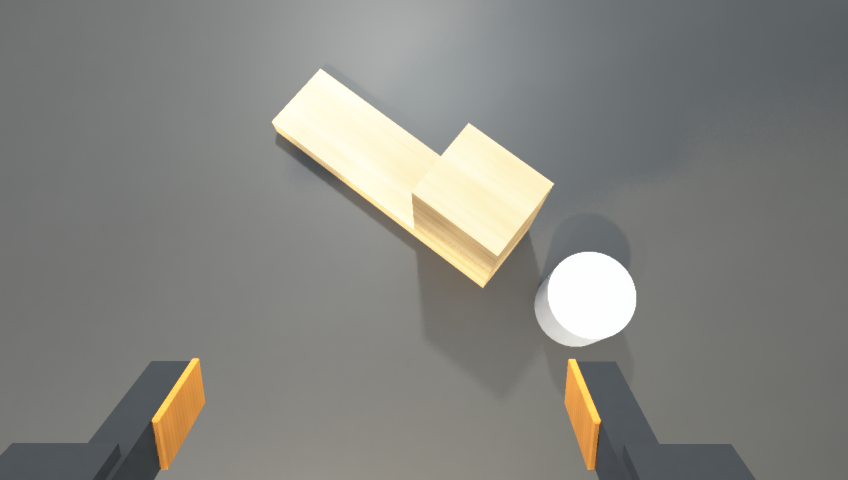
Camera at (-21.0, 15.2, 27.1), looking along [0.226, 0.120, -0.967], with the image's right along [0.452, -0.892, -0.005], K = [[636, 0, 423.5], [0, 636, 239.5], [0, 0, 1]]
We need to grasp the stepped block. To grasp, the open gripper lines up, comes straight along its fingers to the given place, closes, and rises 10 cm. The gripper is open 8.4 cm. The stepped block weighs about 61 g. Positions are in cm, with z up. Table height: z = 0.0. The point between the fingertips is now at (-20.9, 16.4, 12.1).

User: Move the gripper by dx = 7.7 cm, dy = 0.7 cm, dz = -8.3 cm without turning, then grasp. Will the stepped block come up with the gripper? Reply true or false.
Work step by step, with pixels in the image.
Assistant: Open fingertips: (366, 200) and (584, 200)
Their height above the table: 3.8 cm
Way in: clear.
The fingers overlap it by 3.0 cm from their tips.
Width at the pads: 4.9 cm
Once gripped, the pads press on it head-on.
Weight: about 61 g
Center of mass: (444, 194)
The pads can hold that.
Answer: true

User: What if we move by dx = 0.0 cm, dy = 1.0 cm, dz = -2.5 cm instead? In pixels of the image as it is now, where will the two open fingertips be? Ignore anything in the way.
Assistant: (203, 367) and (513, 367)

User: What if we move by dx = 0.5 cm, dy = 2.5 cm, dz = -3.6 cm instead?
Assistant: (179, 330) and (466, 331)

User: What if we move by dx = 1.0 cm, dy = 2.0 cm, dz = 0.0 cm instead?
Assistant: (154, 303) and (506, 304)

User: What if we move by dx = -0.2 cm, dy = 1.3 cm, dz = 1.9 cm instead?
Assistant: (112, 354) and (523, 355)
